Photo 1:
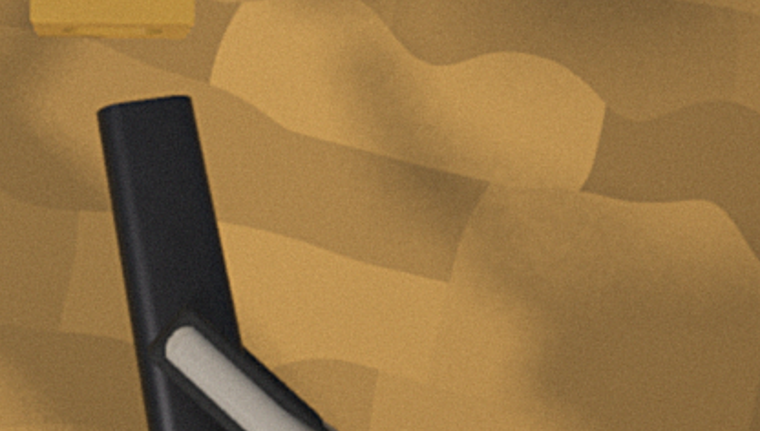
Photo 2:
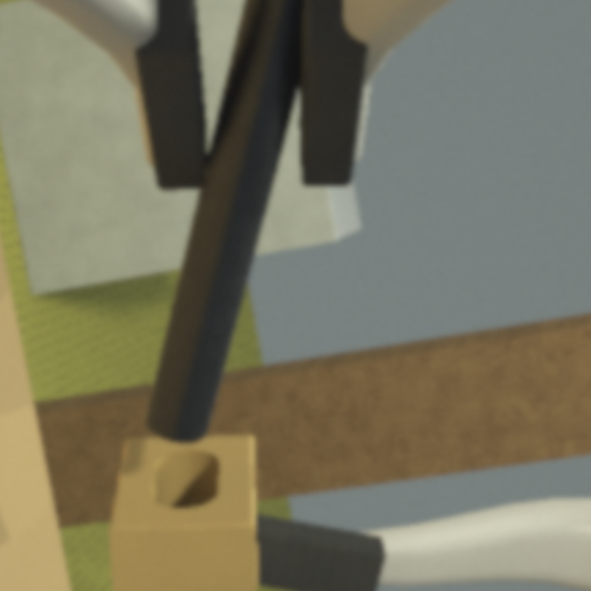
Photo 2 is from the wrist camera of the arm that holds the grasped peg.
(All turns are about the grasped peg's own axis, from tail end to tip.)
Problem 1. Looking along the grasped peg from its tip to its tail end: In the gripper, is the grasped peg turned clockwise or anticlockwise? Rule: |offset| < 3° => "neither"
Anticlockwise
